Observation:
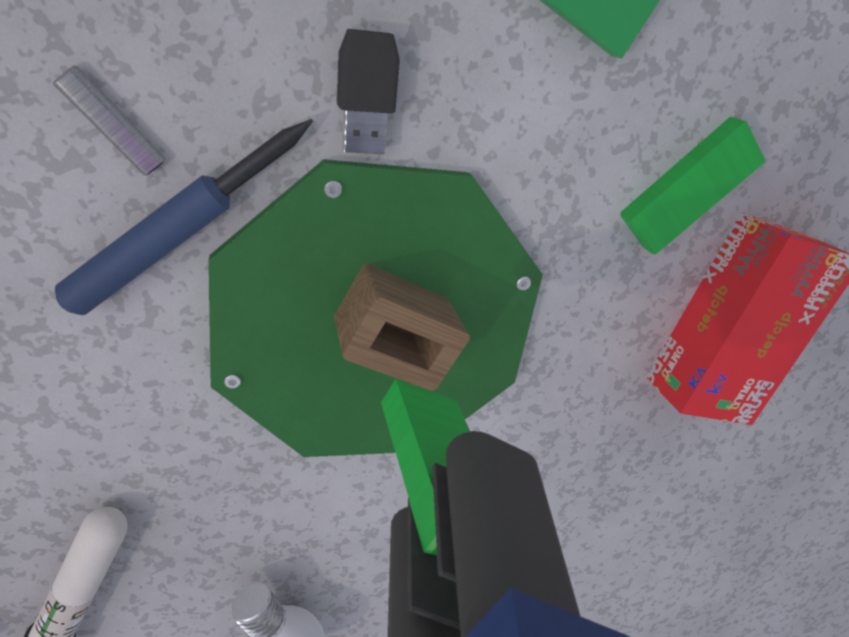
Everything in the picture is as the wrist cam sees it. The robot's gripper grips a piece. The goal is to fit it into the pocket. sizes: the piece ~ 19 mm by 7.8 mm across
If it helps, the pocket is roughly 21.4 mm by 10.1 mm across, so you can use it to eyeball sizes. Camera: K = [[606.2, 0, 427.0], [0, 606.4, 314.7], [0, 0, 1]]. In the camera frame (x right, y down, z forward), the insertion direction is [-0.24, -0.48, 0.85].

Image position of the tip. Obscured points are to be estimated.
[418, 399]
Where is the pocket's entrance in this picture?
[407, 346]
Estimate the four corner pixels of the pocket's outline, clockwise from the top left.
[385, 321], [444, 345], [428, 370], [369, 348]
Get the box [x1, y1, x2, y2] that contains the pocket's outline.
[369, 321, 444, 370]
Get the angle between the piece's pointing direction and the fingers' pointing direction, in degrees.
12°
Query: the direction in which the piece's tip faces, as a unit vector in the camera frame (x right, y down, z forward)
[-0.24, -0.48, 0.85]
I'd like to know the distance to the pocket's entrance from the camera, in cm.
18.6 cm
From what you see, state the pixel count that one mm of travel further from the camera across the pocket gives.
2.7
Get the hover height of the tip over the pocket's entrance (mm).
28.8 mm
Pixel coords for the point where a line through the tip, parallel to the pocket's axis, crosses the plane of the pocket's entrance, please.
[397, 342]
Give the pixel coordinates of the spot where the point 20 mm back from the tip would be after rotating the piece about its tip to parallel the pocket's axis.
[437, 450]
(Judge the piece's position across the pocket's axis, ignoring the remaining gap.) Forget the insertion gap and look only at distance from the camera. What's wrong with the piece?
Too close to the camera.
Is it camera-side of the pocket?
Yes.
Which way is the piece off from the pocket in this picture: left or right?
left
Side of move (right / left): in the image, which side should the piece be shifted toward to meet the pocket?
Right
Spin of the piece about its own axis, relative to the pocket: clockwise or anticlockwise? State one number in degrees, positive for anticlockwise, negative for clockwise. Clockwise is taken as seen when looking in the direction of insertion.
0
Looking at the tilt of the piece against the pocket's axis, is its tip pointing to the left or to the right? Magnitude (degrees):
0°
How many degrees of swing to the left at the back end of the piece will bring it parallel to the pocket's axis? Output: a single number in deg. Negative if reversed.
0
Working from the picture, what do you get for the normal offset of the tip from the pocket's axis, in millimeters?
3.7 mm
